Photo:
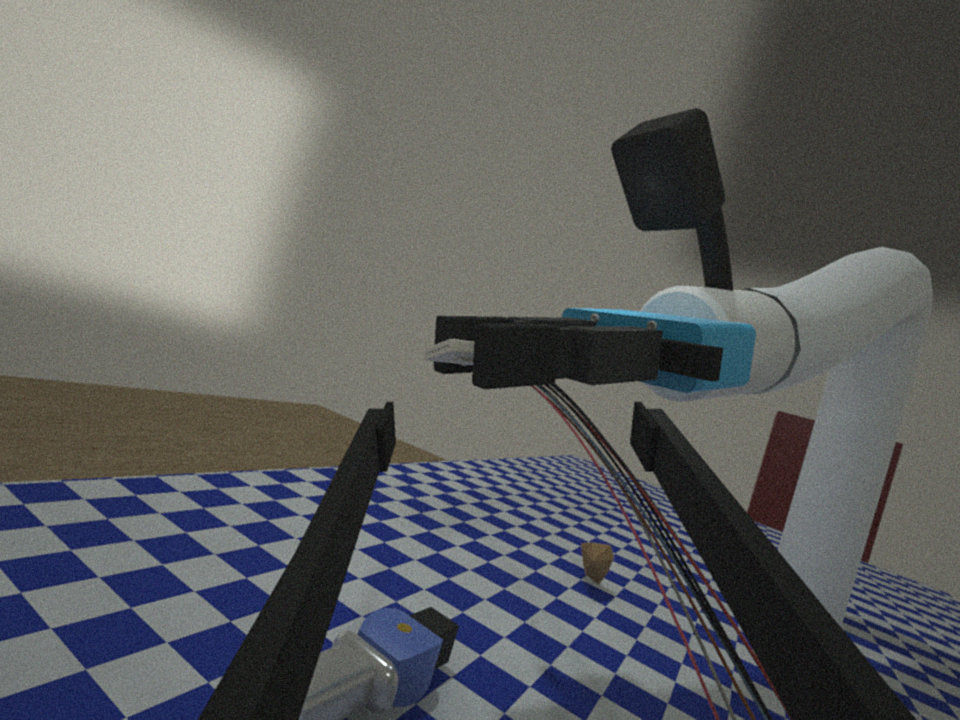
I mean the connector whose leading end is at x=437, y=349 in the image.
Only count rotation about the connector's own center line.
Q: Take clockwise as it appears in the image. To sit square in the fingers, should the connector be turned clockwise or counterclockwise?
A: Clockwise
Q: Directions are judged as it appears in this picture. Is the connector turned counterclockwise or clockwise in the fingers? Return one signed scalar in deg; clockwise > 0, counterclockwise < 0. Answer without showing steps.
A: -19
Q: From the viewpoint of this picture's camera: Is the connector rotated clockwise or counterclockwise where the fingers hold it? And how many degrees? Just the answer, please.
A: 19° counterclockwise
